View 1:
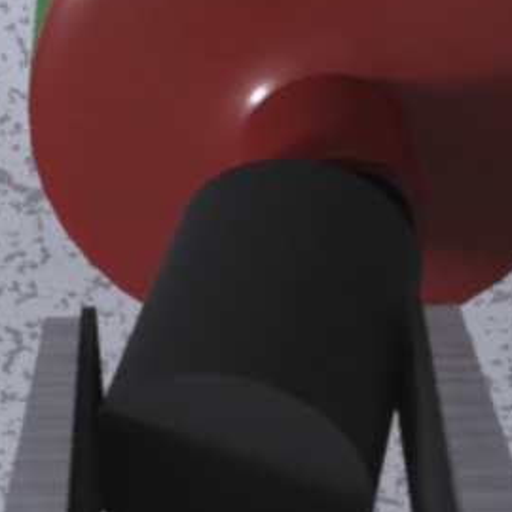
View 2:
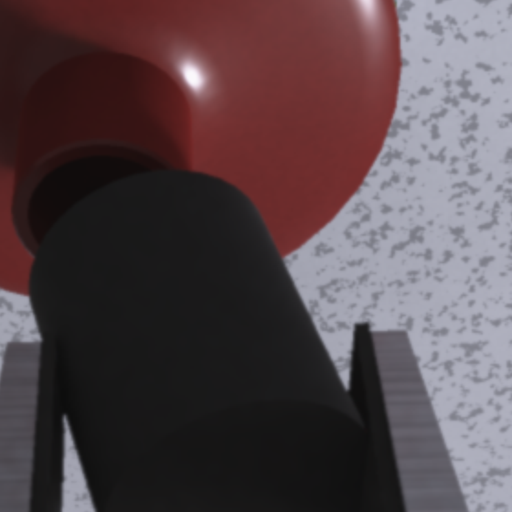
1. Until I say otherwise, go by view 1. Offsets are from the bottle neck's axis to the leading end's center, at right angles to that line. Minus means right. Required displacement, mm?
-4 mm

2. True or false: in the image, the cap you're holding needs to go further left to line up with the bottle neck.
False

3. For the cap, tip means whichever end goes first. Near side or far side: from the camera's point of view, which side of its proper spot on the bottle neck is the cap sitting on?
Near side

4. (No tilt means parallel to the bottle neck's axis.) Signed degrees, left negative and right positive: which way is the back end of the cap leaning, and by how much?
-15°

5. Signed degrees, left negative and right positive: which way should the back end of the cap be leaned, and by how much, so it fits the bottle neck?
+15°

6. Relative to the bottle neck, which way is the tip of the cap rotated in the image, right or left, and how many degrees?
Right, 15 degrees
